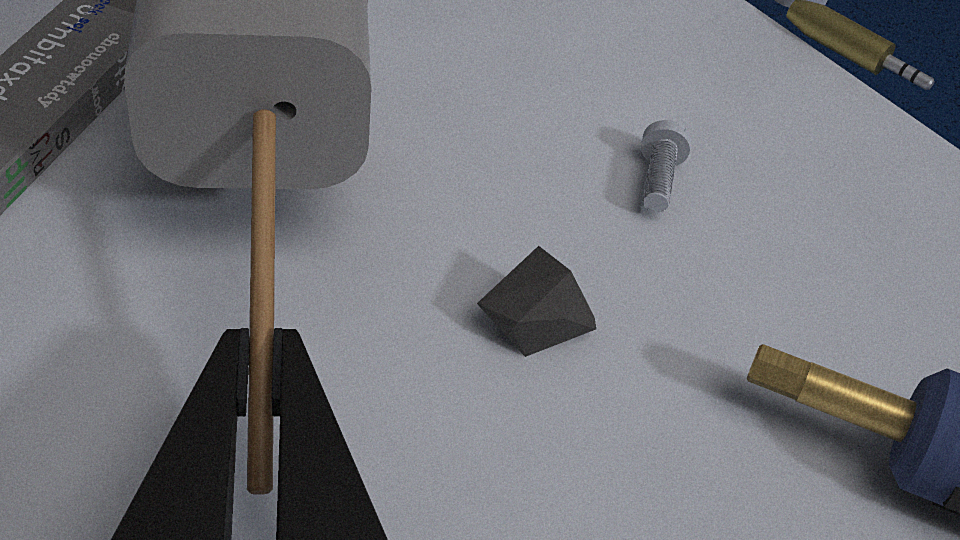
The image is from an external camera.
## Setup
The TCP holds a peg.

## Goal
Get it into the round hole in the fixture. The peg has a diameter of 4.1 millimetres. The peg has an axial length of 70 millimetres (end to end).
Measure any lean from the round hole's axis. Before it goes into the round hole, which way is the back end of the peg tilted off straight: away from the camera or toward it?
The back end is tilted 19° away from the camera.
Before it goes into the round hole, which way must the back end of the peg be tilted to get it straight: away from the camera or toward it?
The back end must be tilted 19° toward the camera.
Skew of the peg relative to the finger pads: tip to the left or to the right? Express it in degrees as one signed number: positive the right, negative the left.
-1
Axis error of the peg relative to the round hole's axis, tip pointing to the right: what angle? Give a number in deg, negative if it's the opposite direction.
-1
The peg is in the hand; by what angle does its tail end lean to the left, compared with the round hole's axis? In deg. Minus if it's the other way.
-1
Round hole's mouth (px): (284, 111)
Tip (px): (264, 113)
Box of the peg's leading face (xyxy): [255, 109, 273, 118]
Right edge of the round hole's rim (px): (296, 111)
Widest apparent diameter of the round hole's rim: 25 px
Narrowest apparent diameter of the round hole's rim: 19 px
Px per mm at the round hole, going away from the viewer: 4.2
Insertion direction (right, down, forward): [-0.09, -0.73, 0.67]
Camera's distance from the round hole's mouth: 22.7 cm
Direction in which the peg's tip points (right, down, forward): [-0.06, -0.92, 0.39]
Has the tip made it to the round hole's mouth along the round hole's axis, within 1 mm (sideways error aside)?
Yes
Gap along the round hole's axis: 0.7 mm
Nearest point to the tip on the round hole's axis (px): (284, 113)
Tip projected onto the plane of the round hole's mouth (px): (264, 111)
